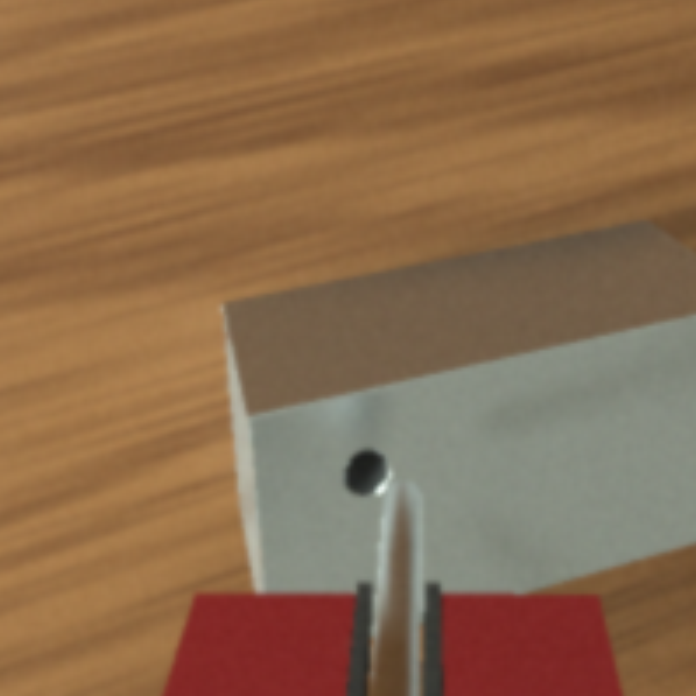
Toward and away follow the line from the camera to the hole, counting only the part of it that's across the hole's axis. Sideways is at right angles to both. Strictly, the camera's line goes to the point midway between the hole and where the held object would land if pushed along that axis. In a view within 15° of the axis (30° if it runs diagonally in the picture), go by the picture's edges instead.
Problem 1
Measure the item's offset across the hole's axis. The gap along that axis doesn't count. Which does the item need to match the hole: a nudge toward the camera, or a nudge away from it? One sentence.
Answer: It needs a nudge away from the camera.
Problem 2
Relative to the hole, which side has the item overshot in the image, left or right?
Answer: Right
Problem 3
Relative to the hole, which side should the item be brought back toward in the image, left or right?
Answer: Left
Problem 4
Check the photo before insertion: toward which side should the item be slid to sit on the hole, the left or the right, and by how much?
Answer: The left, 3 mm
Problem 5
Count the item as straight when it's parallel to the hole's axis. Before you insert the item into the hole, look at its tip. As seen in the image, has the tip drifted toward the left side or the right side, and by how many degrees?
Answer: The right side, 13 degrees
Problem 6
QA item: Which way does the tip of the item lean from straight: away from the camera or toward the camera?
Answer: The tip leans 6° away from the camera.
